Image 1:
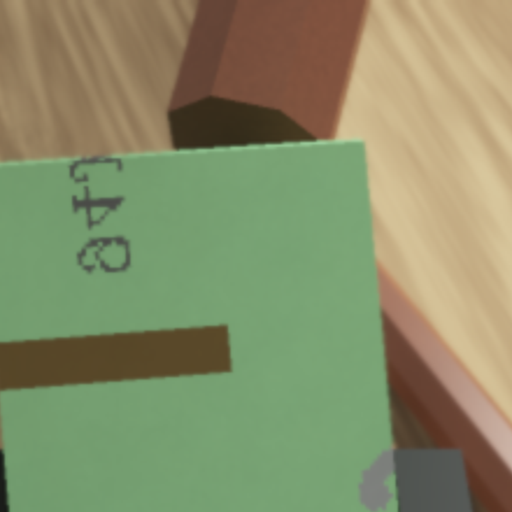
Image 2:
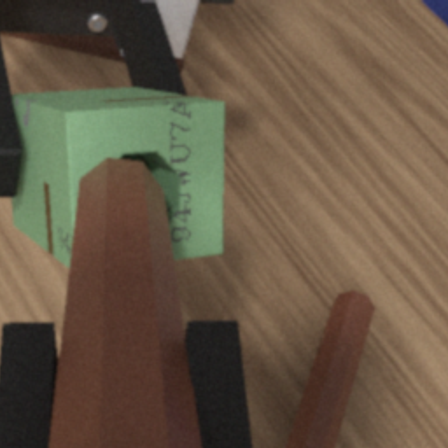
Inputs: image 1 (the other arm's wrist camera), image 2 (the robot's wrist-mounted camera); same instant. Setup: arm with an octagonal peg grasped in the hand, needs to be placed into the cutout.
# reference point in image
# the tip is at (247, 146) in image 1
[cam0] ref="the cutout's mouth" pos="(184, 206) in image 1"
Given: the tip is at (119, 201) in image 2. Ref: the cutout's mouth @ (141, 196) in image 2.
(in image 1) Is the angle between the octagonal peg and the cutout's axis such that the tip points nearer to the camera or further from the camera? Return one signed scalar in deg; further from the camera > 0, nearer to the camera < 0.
-10.4
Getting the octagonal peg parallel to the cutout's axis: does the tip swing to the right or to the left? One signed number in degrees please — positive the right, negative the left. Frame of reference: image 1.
19.4
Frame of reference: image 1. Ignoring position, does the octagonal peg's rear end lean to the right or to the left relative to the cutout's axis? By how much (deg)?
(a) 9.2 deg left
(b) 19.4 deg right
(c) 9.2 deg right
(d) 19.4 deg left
b
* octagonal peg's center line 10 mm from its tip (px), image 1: (274, 48)
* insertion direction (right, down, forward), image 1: [0.09, 1.00, 0.01]
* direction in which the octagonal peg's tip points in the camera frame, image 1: [-0.25, 0.96, -0.15]
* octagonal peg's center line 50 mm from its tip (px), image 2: (121, 329)
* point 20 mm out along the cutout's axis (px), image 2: (187, 216)
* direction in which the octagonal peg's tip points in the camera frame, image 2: [-0.02, -0.53, 0.85]
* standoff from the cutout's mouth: 4.8 mm
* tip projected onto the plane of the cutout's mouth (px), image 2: (110, 196)
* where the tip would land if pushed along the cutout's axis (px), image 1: (252, 199)
